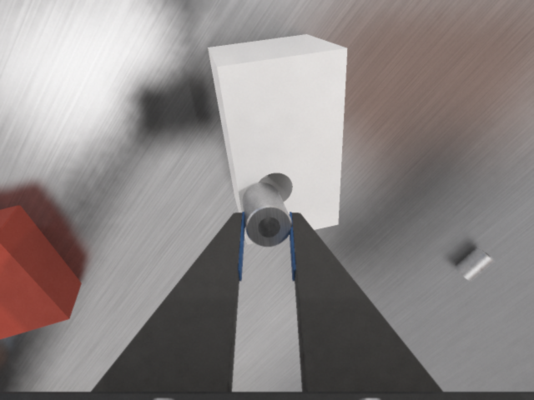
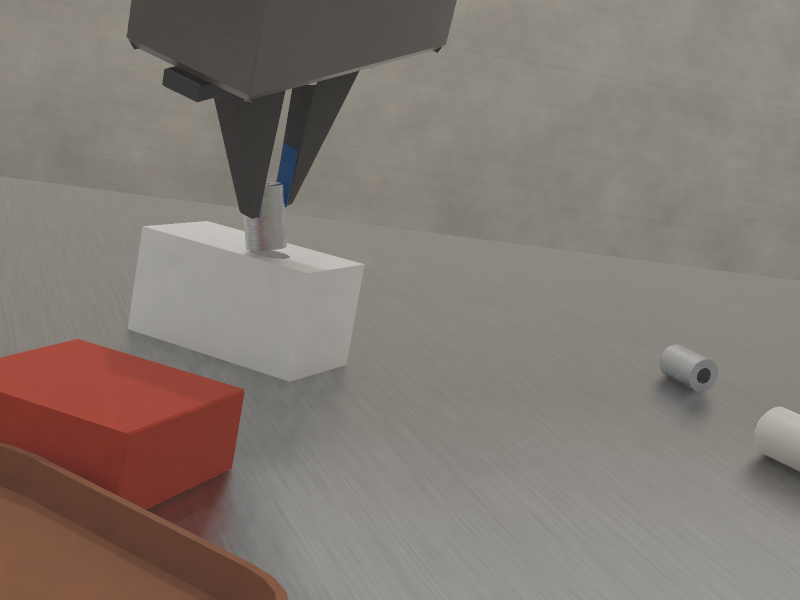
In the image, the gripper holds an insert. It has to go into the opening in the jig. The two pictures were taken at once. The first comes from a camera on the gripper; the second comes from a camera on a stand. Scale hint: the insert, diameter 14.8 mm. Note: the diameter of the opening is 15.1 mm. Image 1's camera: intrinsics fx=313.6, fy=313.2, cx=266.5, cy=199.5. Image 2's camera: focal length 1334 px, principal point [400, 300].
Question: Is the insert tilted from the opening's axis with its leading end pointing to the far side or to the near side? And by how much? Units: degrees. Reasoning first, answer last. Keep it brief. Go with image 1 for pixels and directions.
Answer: If it were straight, the insert would be seen about 36° from end-on
It's seen about 22° from end-on
Its rear end leans 36 - 22 = 14° to the near side, so its leading end points to the far side
So: 14° to the far side
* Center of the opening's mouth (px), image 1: [274, 189]
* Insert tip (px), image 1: [261, 200]
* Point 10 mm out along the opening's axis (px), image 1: [280, 203]
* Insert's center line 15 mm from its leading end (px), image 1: [266, 216]
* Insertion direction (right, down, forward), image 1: [-0.22, -0.54, 0.81]
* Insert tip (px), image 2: [266, 247]
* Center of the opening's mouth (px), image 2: [269, 253]
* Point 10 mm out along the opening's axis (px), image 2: [274, 227]
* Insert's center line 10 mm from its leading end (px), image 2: [264, 220]
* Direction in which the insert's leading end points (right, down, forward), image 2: [0.05, 0.98, 0.17]
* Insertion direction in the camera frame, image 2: [-0.18, 0.96, 0.20]
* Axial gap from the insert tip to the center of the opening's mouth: 3.0 mm
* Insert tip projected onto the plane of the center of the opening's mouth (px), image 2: [265, 256]
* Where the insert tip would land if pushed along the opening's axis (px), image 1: [260, 196]

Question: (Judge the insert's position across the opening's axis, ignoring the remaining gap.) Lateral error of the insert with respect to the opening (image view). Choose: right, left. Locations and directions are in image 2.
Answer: Left

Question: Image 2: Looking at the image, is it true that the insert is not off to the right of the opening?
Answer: Yes
